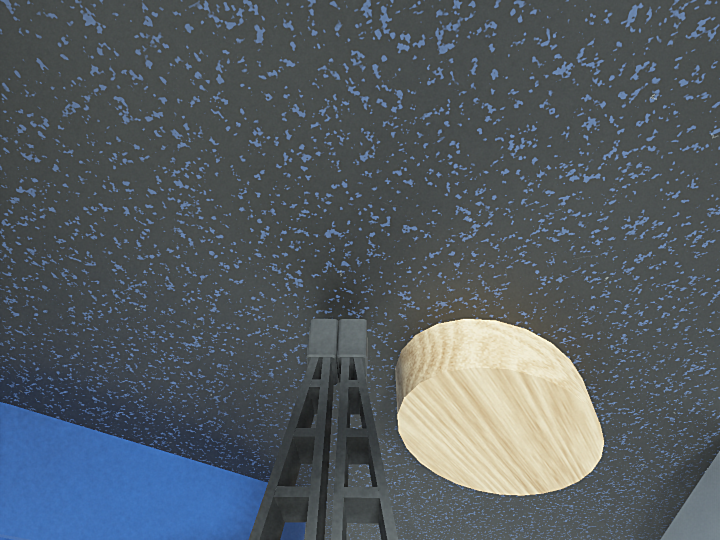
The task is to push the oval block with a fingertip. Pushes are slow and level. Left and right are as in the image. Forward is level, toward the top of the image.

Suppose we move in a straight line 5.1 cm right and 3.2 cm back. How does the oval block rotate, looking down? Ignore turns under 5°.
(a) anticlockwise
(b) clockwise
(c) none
b

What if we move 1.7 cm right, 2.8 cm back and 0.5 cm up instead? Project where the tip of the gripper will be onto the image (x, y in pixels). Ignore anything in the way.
(387, 391)

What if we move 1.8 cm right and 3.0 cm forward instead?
(401, 267)

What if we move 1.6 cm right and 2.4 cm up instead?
(390, 402)

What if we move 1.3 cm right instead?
(380, 334)
